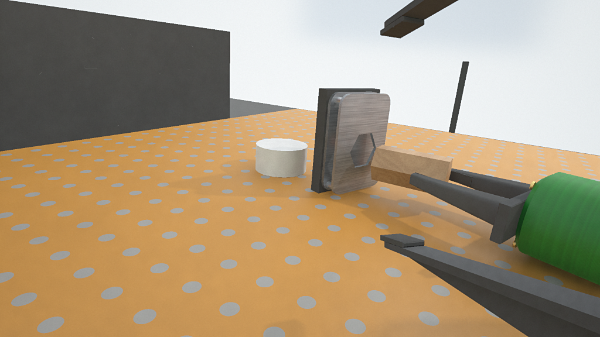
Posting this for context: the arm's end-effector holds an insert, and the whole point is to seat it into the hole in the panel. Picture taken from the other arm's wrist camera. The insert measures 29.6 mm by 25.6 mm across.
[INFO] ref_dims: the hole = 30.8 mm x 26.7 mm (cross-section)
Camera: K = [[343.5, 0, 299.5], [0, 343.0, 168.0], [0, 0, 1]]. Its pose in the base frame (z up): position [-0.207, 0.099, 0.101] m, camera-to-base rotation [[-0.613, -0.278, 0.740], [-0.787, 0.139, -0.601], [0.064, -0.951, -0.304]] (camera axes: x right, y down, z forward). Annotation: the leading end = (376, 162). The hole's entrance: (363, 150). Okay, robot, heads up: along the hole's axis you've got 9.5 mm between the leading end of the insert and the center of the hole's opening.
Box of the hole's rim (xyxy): [350, 133, 375, 167]
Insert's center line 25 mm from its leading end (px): (408, 168)
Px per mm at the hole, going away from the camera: 0.8
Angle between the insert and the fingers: 21°
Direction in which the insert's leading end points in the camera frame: [-0.86, -0.21, 0.47]
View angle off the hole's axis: 52°
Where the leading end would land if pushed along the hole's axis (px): (367, 158)
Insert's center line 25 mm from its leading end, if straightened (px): (403, 170)
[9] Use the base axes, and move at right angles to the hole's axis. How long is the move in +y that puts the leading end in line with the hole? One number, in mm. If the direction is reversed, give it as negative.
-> 6
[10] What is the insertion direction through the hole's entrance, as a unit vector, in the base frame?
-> [1.00, 0.01, 0.00]
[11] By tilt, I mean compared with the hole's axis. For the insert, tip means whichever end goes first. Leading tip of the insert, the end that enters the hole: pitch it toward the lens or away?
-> Away
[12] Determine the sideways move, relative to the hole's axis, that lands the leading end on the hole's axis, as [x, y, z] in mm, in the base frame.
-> [-0.1, 6.5, 8.0]
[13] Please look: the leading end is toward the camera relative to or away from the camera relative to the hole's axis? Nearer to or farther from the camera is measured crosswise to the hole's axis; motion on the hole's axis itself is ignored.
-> Away
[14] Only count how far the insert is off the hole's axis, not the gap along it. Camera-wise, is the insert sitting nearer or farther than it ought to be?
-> farther
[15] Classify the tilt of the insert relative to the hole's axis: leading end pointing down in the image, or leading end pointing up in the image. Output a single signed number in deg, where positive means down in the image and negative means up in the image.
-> 6
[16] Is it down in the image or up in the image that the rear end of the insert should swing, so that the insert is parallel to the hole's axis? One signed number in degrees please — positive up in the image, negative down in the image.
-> -6
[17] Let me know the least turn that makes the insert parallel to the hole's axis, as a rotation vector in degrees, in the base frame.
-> [0, 0, -21]
